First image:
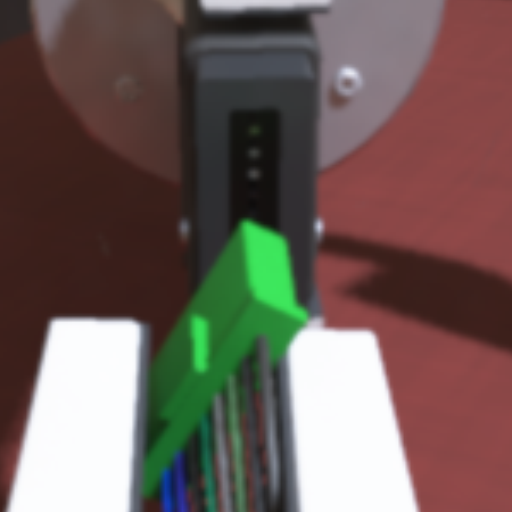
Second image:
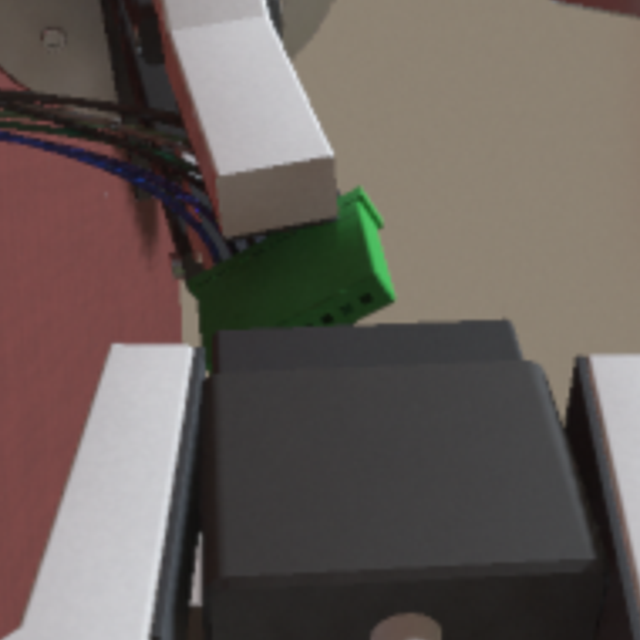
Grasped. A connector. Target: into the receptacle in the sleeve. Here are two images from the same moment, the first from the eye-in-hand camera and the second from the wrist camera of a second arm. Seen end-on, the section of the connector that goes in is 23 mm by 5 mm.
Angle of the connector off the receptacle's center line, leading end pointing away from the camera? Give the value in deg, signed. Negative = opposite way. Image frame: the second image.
+1
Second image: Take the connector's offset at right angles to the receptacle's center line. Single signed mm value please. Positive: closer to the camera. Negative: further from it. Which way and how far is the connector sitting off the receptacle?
-4.6
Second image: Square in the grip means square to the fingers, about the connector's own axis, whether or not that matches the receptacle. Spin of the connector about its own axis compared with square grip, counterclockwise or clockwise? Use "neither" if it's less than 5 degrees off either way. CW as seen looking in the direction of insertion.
Clockwise
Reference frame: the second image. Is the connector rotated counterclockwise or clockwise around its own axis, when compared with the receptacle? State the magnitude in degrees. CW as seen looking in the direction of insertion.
Clockwise, 30 degrees
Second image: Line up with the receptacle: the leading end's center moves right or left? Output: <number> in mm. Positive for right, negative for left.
+6.2
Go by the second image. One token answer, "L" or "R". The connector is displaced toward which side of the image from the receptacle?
L
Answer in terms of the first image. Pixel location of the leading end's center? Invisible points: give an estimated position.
(208,316)
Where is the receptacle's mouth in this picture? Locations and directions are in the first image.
(254,211)
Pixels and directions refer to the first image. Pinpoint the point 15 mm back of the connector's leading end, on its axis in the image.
(212,397)
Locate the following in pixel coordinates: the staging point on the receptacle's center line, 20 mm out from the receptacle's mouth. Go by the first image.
(263,296)
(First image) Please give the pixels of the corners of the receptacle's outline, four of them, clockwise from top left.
(228,109), (281,107), (278,305), (229,306)
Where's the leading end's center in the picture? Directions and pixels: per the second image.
(298,334)
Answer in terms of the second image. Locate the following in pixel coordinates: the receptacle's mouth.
(361,372)
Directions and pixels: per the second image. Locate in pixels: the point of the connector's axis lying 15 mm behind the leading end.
(285,258)
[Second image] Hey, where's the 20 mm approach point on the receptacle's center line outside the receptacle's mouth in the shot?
(343,261)
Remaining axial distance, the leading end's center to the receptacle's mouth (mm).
13.6 mm
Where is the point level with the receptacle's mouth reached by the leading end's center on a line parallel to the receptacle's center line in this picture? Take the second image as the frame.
(307,413)
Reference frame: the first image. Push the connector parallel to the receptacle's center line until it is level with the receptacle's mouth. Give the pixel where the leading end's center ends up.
(207,257)
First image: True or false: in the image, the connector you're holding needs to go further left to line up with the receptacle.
False
